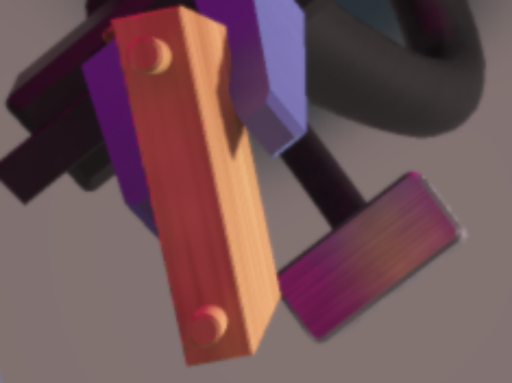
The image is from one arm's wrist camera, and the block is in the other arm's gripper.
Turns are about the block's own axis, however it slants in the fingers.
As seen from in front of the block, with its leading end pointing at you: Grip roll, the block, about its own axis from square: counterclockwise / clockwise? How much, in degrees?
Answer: Clockwise, 27°
